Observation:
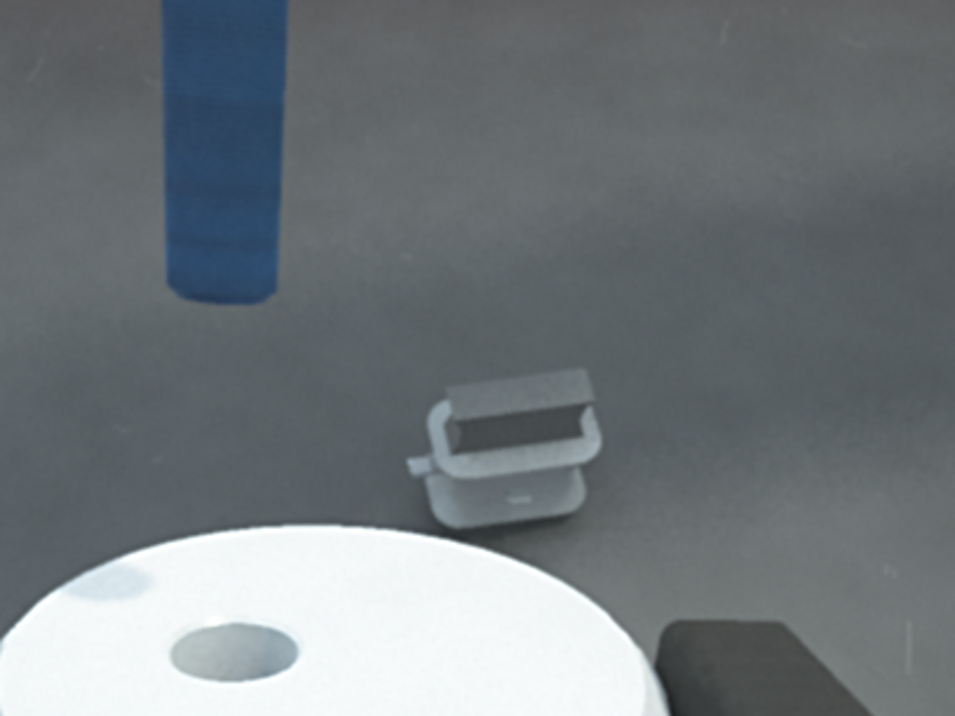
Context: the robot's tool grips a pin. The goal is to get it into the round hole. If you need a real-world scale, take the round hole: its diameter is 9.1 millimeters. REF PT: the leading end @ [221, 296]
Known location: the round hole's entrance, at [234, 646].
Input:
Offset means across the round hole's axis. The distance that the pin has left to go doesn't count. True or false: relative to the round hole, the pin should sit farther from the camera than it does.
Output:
False
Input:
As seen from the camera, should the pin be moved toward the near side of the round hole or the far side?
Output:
near
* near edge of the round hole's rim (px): [235, 679]
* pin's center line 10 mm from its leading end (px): [223, 103]
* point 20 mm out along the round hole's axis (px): [223, 347]
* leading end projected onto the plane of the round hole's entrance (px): [233, 624]
